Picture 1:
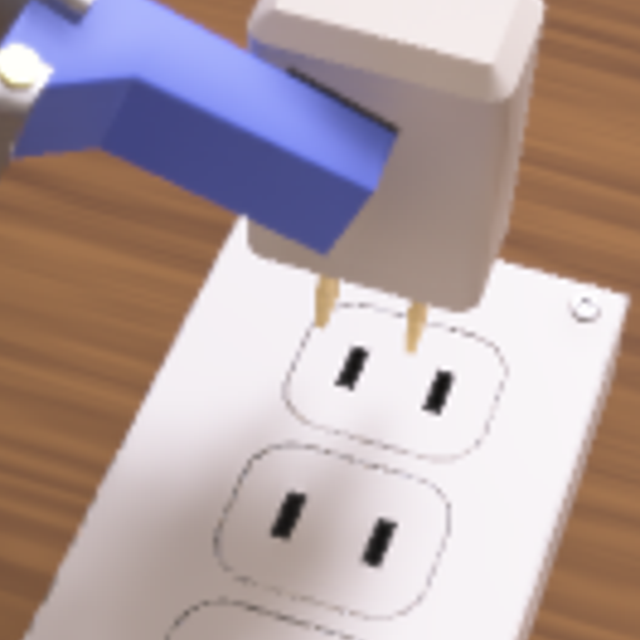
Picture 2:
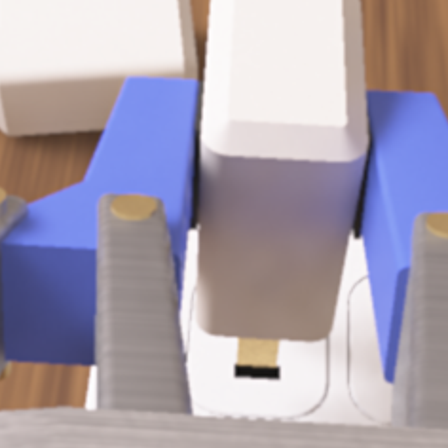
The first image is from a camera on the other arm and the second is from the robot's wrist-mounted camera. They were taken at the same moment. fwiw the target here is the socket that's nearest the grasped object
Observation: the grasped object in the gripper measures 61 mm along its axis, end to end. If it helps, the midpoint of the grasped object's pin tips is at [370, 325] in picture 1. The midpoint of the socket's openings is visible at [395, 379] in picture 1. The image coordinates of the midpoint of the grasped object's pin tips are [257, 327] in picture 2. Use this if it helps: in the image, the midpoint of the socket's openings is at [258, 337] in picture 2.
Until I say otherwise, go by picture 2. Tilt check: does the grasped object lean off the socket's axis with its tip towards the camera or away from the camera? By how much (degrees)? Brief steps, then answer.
If it were straight, the grasped object would be seen about 32° from end-on
It's seen about 34° from end-on
Its top leans 34 - 32 = 2° away from the camera, so its tip points towards the camera
Answer: 2° towards
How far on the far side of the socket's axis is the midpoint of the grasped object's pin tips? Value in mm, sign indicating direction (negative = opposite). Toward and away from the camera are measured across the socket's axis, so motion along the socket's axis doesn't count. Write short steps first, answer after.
Picture 2: tip at [257, 327], socket at [258, 337]
Picture 1: tip at [370, 325], socket at [395, 379]
Let g be the gap along the axis, d the offset away from picture 2's camera, and s the offset to the right in picture 2
s ≈ -0.3 mm
In picture 2 it looks 1.6 mm out along the axis: 0.52 g + 0.86 d = 1.6
In picture 1 it looks 7.1 mm out along the axis: 0.62 g - 0.21 d - 0.76 s = 7.1
Solving: g = 9.7 mm, d = -4.0 mm
Answer: -4.0
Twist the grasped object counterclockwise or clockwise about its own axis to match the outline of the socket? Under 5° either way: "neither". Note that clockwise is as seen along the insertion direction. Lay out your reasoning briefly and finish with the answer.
Across its tip, its midline runs from [237, 326] to [277, 328]
Matched to the socket, that would run from [237, 326] to [277, 329]
So it's rolled about 1° counterclockwise
Answer: neither
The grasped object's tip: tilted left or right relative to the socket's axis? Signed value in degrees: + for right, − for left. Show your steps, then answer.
Tip at [257, 327]
50 mm back along its center line: [280, 108]
If it were straight, that would be at [266, 118]
The difference has a component of 13.6 px right
At about 7.87 px/mm, that's 13.6 / 7.87 = 1.7 mm
Its top leans asin(1.7 / 50) = 2° that way, so its tip points left
Answer: -2
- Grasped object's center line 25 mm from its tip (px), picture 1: [381, 205]
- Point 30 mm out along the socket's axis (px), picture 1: [404, 234]
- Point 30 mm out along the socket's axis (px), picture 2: [263, 230]
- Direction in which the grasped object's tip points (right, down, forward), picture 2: [-0.03, 0.68, 0.73]
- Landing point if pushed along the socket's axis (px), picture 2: [255, 359]
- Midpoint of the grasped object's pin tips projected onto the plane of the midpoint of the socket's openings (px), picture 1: [368, 370]
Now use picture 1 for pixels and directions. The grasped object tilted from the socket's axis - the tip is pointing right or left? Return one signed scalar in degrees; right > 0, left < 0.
-1
